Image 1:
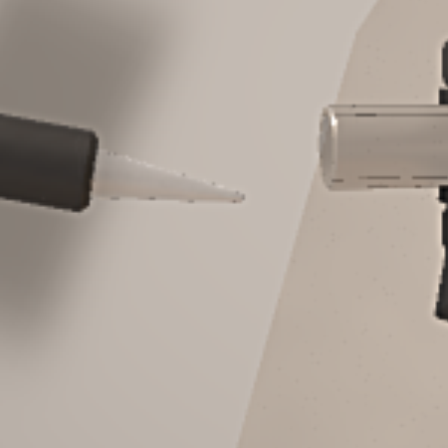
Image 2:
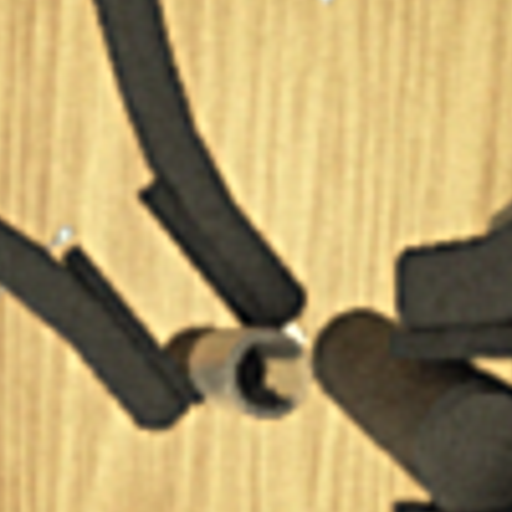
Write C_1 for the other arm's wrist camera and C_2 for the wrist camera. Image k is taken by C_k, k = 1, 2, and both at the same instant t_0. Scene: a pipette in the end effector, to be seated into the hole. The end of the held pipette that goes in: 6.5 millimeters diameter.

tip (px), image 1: [242, 197]
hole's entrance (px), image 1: [326, 147]
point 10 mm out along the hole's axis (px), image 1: [254, 148]
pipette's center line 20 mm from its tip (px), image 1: [95, 173]
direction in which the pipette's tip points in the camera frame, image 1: [0.94, 0.18, 0.30]
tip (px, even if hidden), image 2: [328, 334]
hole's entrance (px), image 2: [269, 374]
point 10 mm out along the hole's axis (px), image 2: [291, 377]
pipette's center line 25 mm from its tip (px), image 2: [366, 362]
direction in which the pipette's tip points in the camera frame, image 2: [-0.18, -0.10, 0.98]
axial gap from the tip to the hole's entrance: 11.9 mm
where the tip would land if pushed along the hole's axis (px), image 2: [300, 333]
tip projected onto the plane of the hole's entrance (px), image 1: [328, 195]
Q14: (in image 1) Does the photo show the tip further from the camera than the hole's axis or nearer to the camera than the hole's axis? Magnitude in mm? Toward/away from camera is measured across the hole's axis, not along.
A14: 0.8 mm nearer
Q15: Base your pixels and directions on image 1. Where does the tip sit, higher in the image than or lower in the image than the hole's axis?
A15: lower
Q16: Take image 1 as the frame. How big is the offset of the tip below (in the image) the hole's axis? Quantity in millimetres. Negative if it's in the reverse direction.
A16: 6.7
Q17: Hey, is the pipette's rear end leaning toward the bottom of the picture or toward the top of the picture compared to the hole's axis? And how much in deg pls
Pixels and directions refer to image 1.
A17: 10° up
